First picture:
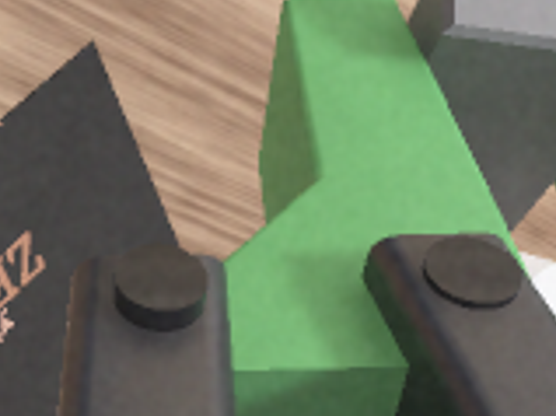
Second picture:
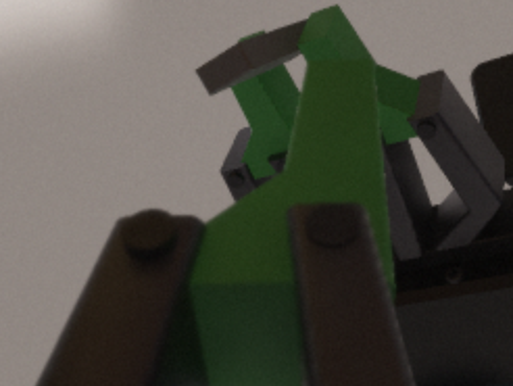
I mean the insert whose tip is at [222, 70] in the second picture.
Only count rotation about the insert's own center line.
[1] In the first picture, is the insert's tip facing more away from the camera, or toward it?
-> Away
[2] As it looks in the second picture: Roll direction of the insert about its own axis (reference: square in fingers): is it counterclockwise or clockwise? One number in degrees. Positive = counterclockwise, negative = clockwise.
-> 12
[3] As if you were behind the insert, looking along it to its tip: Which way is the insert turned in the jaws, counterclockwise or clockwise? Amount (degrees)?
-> Clockwise, 12 degrees
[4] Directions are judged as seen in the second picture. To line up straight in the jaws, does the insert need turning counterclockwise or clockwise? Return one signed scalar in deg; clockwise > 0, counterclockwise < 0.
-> 12
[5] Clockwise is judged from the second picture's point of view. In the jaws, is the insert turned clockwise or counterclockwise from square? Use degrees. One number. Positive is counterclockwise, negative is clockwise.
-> 12
